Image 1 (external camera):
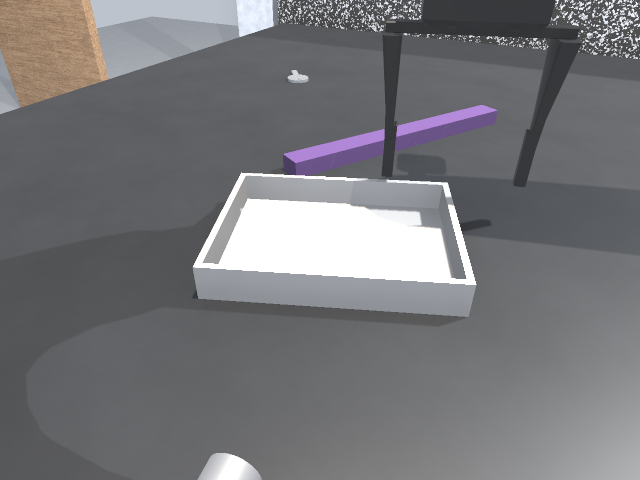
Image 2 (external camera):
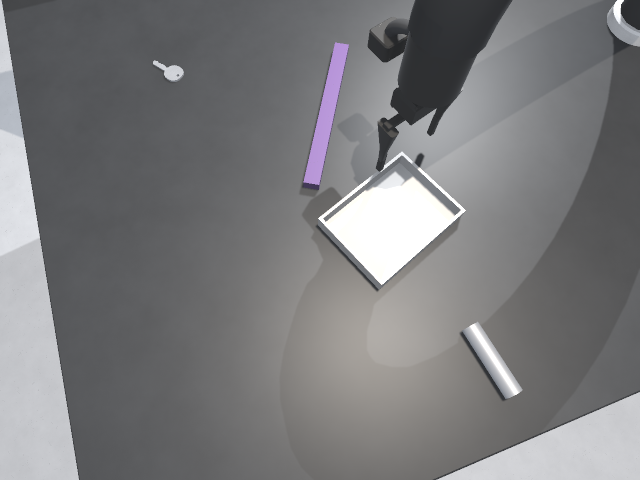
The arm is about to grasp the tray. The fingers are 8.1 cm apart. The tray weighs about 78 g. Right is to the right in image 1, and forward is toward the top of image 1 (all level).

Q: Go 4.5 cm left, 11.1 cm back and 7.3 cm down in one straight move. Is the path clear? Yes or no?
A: No
